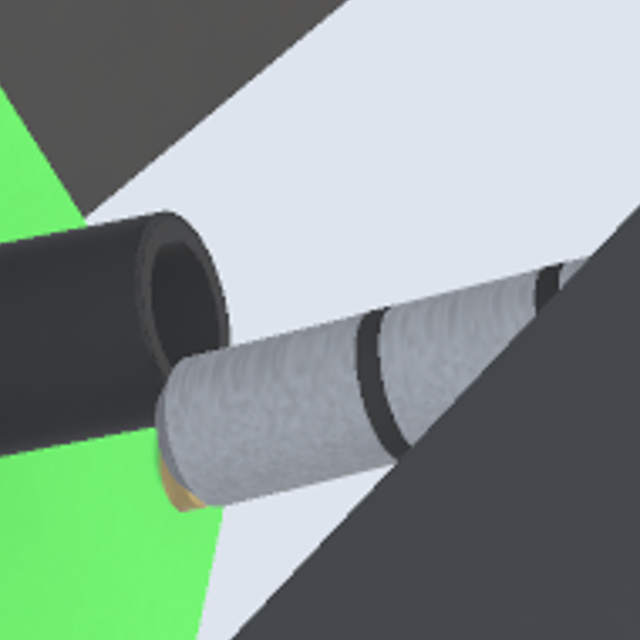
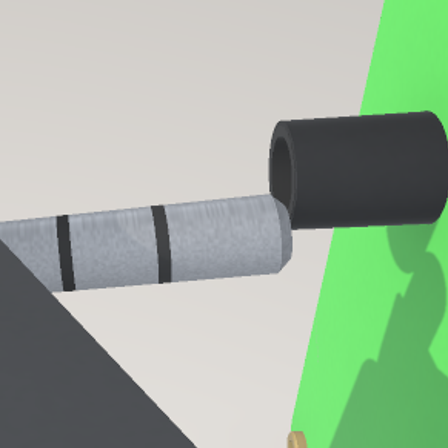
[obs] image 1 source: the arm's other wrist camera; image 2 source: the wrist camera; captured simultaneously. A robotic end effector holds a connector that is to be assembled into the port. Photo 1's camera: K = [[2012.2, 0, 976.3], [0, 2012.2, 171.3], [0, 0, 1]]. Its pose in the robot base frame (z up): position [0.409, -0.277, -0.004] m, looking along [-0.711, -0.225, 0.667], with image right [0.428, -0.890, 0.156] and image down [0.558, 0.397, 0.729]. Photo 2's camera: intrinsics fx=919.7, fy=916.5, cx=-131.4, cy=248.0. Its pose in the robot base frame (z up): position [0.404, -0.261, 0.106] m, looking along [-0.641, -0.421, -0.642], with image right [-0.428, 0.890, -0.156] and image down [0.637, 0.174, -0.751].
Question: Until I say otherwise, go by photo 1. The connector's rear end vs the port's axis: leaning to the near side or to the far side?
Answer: near side
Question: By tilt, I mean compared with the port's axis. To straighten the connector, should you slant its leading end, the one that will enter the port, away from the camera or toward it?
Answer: toward
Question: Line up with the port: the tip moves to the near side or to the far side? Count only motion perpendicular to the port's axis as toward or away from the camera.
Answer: far side
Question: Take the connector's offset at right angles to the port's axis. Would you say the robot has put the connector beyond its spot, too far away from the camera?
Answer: No
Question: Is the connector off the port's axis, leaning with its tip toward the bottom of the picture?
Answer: yes
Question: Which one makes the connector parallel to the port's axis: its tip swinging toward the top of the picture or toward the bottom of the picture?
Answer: up
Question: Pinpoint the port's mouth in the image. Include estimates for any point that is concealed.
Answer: (185, 314)
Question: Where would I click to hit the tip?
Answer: (183, 437)
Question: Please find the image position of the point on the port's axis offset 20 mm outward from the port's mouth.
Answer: (628, 227)
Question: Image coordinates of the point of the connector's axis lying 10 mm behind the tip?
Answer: (412, 380)
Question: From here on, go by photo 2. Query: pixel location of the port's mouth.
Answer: (281, 175)
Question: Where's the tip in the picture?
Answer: (285, 232)
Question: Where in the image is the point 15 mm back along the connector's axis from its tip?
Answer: (90, 250)
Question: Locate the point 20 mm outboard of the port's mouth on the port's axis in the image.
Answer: (41, 188)
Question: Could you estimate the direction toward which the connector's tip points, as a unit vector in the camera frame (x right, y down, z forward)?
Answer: [0.97, -0.10, -0.23]
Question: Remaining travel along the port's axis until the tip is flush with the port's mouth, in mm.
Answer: 1.3 mm
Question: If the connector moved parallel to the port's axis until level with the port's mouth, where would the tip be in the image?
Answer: (303, 231)
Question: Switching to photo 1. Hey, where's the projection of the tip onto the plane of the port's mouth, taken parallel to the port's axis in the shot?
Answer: (154, 443)
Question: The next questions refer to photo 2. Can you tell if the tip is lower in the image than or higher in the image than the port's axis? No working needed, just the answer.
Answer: lower
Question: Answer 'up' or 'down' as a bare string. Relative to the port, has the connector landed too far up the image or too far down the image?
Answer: down
